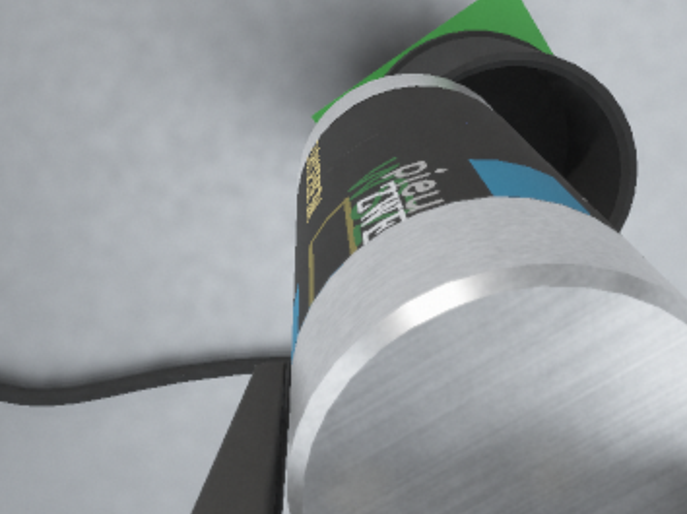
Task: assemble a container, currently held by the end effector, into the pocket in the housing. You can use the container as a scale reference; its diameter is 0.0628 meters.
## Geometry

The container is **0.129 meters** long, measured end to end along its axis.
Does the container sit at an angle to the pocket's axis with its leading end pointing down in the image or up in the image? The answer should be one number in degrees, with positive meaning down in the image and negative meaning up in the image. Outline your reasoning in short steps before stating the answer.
Leading end at [408, 182]
50 mm back along its center line: [435, 250]
If it were straight, that would be at [436, 238]
The difference has a component of 12.0 px down in the image
At about 4.19 px/mm, that's 12.0 / 4.19 = 2.9 mm
Its tail end leans asin(2.9 / 50) = 3° that way, so its leading end points up in the image
Answer: -3

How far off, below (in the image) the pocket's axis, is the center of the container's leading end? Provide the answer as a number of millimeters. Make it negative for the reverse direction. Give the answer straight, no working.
-2.4

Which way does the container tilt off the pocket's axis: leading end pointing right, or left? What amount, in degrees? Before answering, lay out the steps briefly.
Leading end at [408, 182]
50 mm back along its center line: [435, 250]
If it were straight, that would be at [436, 238]
The difference has a component of 0.7 px left
At about 4.4 px/mm, that's 0.7 / 4.4 = 0.2 mm
Its tail end leans asin(0.2 / 50) = 0° that way
Answer: 0°

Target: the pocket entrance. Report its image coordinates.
[510, 184]

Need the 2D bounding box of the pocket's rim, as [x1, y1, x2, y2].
[395, 67, 622, 291]

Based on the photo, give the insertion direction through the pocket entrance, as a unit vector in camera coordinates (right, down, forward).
[-0.09, -0.30, 0.95]

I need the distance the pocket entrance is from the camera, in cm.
22.9 cm

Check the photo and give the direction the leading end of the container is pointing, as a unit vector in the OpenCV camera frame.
[-0.09, -0.36, 0.93]

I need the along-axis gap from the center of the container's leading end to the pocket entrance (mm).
3.1

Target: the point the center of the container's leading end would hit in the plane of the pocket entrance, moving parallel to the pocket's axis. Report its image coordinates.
[406, 179]

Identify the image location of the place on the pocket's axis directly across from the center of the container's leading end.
[513, 187]
